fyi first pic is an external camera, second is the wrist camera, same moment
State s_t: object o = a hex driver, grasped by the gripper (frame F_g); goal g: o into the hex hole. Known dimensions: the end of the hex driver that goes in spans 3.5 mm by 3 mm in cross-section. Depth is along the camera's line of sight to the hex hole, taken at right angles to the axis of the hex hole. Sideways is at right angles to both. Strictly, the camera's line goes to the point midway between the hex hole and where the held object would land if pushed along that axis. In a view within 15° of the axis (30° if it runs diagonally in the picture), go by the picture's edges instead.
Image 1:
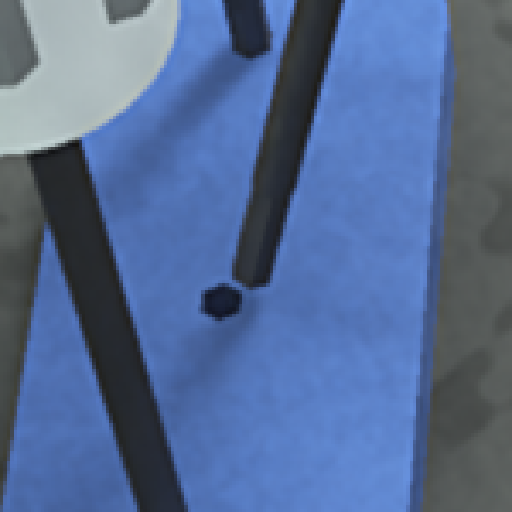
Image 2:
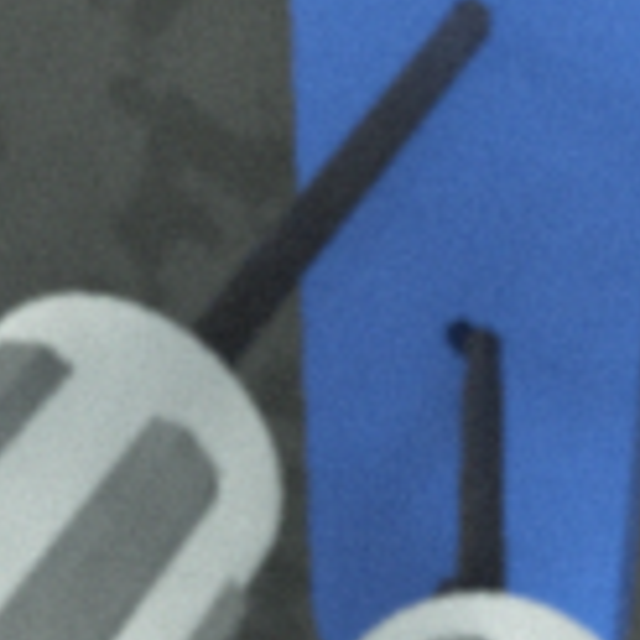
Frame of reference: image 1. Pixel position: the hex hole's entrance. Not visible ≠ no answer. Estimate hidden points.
[221, 301]
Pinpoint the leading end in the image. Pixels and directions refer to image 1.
[250, 276]
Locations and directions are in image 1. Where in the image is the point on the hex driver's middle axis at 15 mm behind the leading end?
[285, 135]
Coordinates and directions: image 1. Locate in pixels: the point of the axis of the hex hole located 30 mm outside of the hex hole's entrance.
[160, 56]
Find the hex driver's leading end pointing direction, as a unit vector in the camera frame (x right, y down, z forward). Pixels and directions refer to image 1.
[-0.21, 0.66, 0.72]
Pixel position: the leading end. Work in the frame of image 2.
[483, 345]
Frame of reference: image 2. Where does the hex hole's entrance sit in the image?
[463, 337]
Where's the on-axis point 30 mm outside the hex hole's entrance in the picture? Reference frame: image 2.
[343, 524]
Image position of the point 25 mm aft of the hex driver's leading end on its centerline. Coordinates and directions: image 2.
[482, 458]
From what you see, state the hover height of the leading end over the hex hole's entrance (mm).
2.2
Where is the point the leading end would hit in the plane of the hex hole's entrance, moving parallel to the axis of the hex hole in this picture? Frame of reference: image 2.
[490, 333]
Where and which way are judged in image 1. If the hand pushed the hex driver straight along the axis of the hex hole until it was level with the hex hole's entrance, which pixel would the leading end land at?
[254, 292]
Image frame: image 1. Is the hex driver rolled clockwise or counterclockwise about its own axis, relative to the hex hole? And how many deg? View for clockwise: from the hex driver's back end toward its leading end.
3.1 degrees counterclockwise
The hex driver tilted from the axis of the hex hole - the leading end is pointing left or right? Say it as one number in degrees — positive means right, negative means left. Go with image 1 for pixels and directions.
-19.1
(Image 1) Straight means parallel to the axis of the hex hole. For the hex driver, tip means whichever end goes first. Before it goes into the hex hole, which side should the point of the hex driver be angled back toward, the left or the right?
It should be angled back toward the right.
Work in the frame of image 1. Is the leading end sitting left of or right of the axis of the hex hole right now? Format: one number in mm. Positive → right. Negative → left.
2.7
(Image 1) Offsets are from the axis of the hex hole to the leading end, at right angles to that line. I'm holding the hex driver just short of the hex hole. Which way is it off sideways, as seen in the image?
Right.
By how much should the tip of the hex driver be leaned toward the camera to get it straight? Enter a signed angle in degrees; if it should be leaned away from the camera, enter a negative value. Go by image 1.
-5.3°
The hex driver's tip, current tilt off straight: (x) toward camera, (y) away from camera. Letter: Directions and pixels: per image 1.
x
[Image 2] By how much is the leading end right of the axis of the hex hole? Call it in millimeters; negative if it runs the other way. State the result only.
1.8
